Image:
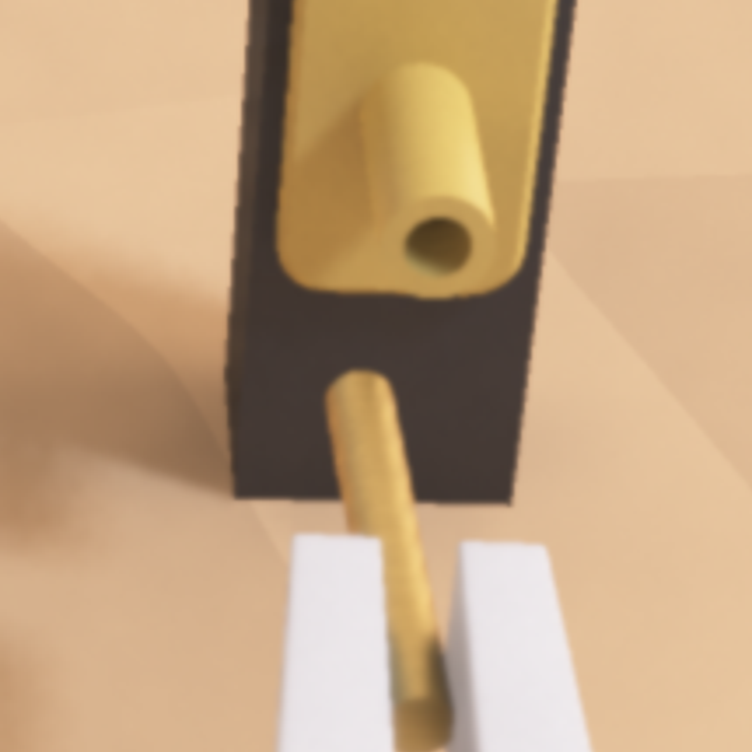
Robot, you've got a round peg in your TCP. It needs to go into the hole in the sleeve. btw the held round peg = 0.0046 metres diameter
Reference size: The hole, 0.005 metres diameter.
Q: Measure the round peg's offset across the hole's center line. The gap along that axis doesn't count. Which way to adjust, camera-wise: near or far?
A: Near.
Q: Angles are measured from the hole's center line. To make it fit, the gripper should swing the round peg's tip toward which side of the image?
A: Right
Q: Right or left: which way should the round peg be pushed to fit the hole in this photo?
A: It should be pushed to the right.
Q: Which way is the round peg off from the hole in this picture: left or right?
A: left
